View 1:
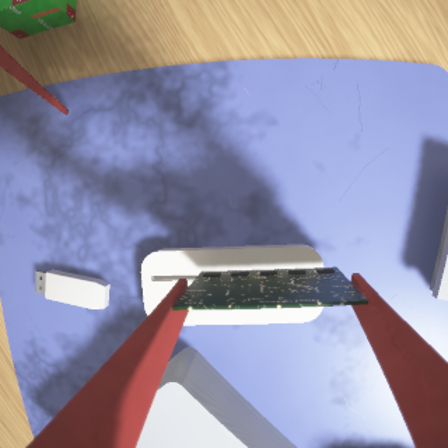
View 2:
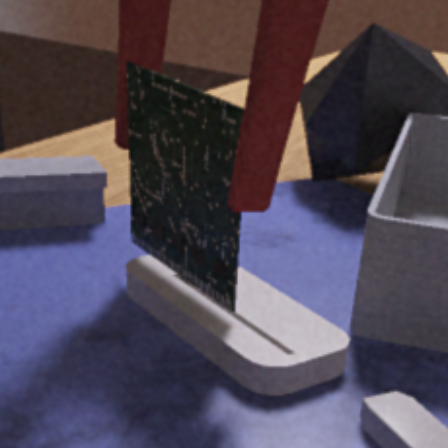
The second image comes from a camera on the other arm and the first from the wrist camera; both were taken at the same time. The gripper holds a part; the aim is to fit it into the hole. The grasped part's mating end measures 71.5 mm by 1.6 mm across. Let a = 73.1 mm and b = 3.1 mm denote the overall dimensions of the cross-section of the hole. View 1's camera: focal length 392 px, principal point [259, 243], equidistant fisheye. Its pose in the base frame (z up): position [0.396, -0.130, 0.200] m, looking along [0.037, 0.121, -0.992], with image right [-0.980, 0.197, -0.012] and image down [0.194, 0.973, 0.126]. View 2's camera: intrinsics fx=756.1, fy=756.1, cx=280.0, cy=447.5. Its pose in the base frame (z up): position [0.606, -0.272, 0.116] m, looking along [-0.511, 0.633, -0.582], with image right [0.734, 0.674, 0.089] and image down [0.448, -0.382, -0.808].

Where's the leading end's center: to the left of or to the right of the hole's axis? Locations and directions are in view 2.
left
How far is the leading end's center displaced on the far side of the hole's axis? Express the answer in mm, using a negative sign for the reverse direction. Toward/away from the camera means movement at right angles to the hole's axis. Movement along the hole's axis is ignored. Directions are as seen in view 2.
21.6
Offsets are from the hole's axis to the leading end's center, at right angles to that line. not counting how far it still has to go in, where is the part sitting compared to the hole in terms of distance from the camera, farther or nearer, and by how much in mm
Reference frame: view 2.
farther, 21.6 mm
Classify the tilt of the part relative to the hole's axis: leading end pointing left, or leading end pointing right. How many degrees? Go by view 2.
left, 0.1 degrees
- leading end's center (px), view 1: [269, 270]
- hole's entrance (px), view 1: [216, 277]
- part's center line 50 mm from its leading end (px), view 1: [269, 294]
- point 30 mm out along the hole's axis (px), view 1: [208, 290]
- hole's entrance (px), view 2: [229, 310]
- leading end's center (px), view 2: [179, 274]
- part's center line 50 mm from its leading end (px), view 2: [181, 137]
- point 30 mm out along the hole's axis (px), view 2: [233, 230]
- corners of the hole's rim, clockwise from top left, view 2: [172, 275], [179, 273], [295, 353], [288, 355]
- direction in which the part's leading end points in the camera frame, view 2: [-0.09, 0.80, 0.59]
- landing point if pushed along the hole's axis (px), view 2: [179, 283]
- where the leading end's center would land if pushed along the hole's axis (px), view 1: [269, 269]
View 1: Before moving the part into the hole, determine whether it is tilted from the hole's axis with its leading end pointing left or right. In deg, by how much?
right, 0.3 degrees
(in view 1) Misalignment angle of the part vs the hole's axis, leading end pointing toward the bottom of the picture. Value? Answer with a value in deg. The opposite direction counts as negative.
0.1
